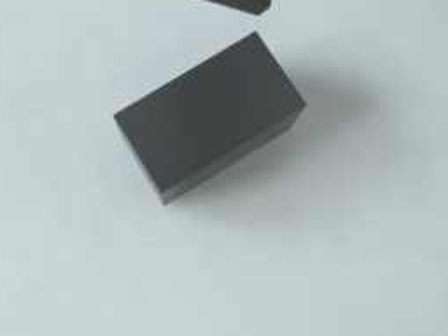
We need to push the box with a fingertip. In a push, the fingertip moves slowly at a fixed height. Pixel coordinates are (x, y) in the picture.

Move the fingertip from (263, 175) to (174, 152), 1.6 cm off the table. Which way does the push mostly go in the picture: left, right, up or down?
left

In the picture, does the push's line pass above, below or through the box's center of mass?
Below it

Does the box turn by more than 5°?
Yes
